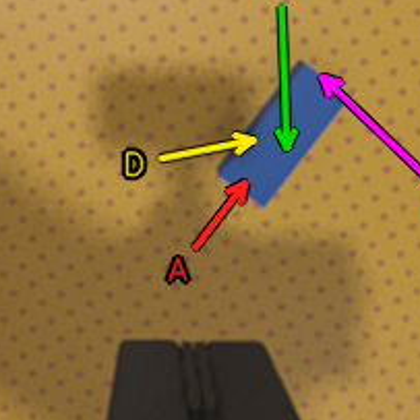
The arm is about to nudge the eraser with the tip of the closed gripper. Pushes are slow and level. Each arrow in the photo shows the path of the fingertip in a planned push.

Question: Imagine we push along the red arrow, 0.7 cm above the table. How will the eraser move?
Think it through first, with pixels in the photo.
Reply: The push goes from (195, 247) to (244, 183).
In the photo, it goes mostly up.
The center of mass is at (281, 133).
The push's line passes through the center of mass.
Pushing up, through the center of mass, slides it with almost no turn.
Answer: It slides along with almost no turn.
